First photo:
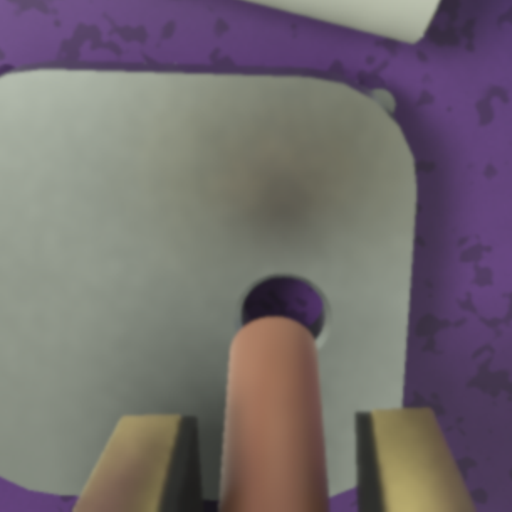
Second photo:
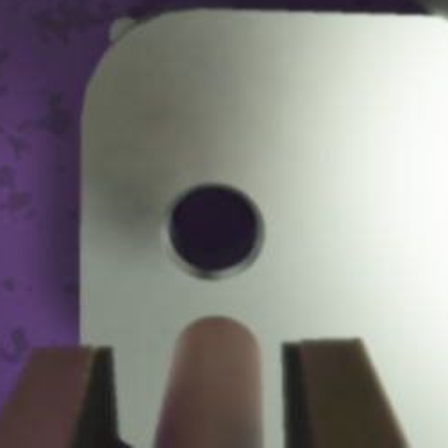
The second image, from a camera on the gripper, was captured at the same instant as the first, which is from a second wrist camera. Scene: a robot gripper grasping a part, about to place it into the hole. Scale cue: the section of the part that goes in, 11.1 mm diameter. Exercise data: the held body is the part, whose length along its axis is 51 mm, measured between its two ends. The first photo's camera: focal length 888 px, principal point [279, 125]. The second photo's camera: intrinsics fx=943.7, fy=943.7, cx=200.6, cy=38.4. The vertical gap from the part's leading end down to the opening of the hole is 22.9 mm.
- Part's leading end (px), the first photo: [273, 354]
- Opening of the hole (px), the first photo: [283, 318]
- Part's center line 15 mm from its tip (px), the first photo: [274, 437]
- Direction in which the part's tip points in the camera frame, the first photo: [-0.01, -0.37, 0.93]
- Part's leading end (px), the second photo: [216, 359]
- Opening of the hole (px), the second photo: [212, 232]
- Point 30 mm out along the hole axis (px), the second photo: [207, 340]
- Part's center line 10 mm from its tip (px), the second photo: [213, 397]
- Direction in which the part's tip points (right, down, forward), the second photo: [0.05, -0.08, 1.00]
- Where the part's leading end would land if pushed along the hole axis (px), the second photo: [219, 275]
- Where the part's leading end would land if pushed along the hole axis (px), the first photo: [276, 278]
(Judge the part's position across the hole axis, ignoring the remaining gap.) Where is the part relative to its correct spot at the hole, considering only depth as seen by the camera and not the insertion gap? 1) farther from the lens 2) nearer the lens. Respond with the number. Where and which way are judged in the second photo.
1
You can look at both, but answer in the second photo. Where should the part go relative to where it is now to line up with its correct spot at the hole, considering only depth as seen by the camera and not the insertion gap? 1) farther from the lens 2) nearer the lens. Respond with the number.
2
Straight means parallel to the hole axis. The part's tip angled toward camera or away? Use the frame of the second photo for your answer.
away
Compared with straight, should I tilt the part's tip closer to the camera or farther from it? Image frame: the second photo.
Closer to the camera.
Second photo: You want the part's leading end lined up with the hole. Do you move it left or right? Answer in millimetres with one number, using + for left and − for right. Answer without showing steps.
1.2
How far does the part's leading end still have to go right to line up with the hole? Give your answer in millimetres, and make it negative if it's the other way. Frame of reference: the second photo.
-1.2
